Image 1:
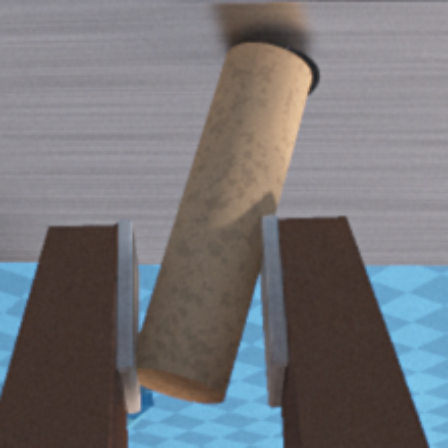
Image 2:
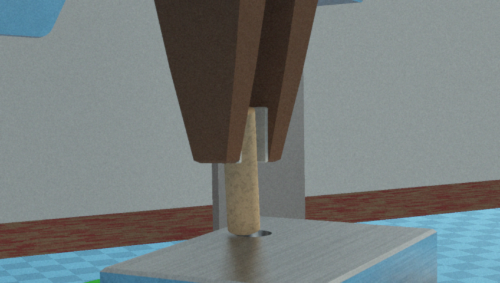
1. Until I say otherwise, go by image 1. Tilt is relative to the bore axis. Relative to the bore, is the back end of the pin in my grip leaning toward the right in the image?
No

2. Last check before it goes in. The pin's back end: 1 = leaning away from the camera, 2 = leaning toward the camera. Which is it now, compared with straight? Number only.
1

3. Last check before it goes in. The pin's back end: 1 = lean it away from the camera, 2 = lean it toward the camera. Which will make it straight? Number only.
2

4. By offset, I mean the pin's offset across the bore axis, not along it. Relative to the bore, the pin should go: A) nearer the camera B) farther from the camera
B

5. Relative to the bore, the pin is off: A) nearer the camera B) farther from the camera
A
